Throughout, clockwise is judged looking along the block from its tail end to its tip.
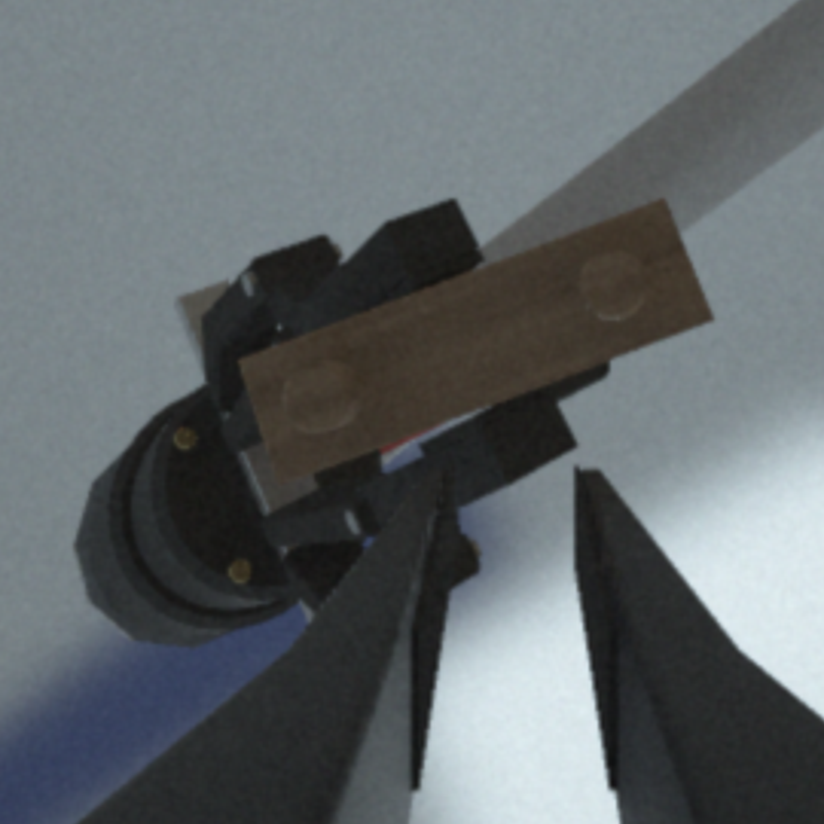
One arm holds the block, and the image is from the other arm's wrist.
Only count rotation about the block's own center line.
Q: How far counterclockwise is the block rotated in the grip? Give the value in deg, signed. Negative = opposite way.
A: 6
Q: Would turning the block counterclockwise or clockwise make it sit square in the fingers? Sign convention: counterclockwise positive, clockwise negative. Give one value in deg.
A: -6
